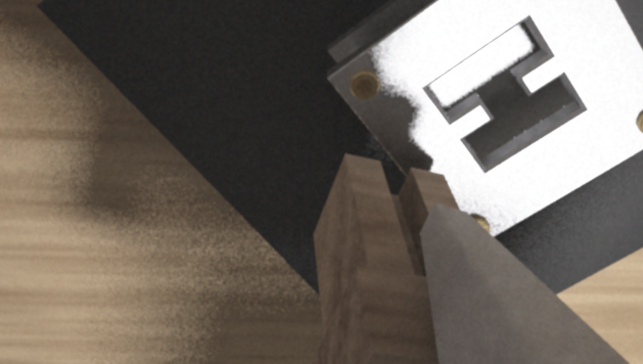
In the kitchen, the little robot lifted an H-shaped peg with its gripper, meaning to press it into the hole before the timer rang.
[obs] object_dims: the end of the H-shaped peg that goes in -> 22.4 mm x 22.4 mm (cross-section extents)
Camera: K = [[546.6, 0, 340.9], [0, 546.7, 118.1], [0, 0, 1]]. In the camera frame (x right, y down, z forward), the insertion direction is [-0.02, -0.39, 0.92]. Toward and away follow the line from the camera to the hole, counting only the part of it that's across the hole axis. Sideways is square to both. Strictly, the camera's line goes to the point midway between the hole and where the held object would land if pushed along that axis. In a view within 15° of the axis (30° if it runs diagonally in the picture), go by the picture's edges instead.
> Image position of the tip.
(377, 205)
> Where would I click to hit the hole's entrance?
(505, 99)
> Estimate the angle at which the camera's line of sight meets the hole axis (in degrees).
27.3°
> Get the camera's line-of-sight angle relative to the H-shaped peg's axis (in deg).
41.3°
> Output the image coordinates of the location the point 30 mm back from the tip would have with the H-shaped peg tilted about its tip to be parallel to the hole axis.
(391, 301)
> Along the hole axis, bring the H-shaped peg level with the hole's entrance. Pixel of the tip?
(375, 194)
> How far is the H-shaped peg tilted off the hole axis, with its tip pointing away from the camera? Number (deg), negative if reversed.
-9.5
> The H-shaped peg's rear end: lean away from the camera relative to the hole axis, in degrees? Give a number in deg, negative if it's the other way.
+9.5
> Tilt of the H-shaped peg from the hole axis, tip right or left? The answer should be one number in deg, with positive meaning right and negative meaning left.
-2.3
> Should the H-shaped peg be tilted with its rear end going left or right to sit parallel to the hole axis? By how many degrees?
left, 2.3°
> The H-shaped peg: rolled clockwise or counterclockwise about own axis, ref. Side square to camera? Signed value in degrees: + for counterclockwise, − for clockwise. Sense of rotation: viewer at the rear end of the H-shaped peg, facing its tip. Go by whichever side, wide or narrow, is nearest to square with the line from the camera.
-31.8
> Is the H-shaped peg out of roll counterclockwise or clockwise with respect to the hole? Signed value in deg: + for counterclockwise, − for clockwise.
+35.4
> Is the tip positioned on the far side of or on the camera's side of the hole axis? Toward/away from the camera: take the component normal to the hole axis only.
far side
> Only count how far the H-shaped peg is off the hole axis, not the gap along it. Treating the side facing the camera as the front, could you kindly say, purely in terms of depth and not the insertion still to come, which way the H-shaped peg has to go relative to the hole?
Toward the front
